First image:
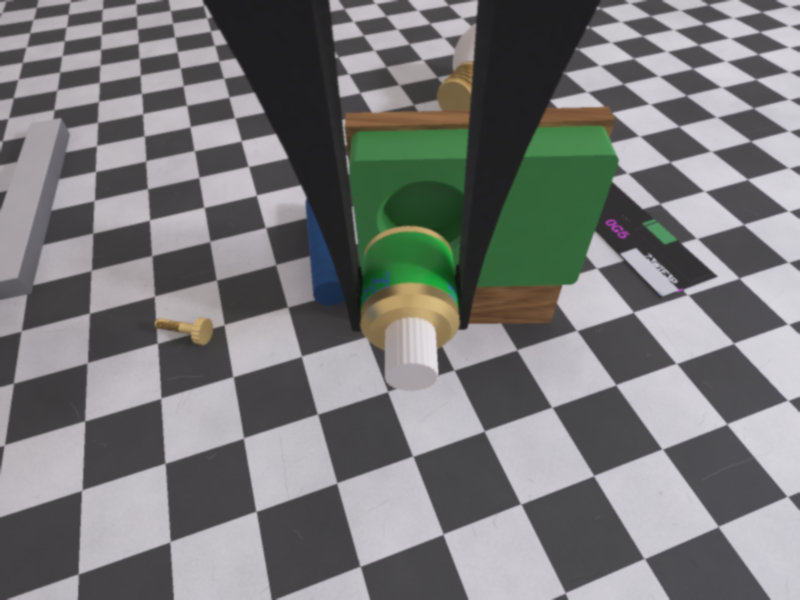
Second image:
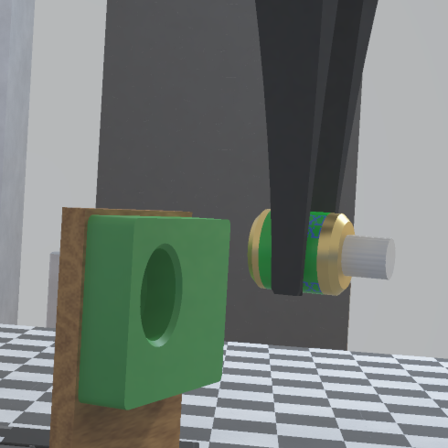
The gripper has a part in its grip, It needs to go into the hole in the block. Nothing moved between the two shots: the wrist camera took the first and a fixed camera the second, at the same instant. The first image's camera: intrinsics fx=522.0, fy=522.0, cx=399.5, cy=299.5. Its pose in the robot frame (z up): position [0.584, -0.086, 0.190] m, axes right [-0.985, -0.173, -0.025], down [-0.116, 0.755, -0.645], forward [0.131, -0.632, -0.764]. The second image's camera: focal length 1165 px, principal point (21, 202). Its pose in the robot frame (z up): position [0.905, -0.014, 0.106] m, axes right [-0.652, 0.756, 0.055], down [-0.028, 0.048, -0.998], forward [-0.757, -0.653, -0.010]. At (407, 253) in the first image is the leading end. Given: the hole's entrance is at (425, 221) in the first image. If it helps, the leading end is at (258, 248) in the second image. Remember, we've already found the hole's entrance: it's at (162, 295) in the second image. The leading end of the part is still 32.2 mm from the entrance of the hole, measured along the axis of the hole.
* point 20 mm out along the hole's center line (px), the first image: (428, 265)
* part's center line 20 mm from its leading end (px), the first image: (409, 313)
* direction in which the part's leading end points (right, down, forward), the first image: [-0.01, -0.77, 0.64]
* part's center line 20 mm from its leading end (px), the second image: (326, 253)
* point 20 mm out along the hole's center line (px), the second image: (223, 301)
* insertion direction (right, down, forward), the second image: [-0.86, -0.05, 0.51]
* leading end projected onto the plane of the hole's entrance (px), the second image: (157, 240)
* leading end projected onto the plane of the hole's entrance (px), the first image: (406, 178)

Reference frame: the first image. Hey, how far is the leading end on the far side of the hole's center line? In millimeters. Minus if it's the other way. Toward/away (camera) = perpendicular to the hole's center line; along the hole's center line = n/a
-17.2

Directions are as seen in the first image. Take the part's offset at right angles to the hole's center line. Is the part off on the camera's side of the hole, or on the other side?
the camera's side

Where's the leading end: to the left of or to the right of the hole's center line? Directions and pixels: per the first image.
left

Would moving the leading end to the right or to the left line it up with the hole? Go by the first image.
right
